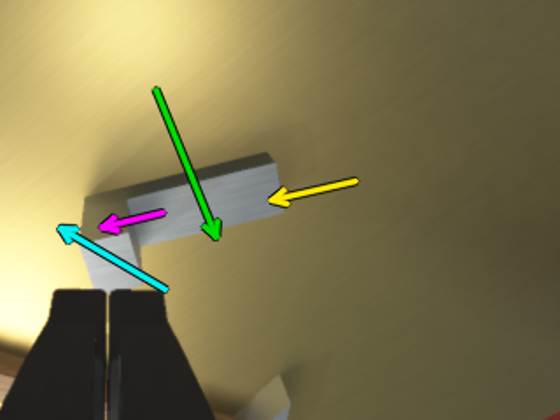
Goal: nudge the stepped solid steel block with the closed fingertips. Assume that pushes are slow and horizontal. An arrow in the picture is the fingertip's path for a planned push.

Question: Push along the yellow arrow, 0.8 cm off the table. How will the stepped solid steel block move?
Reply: It slides along with almost no turn.
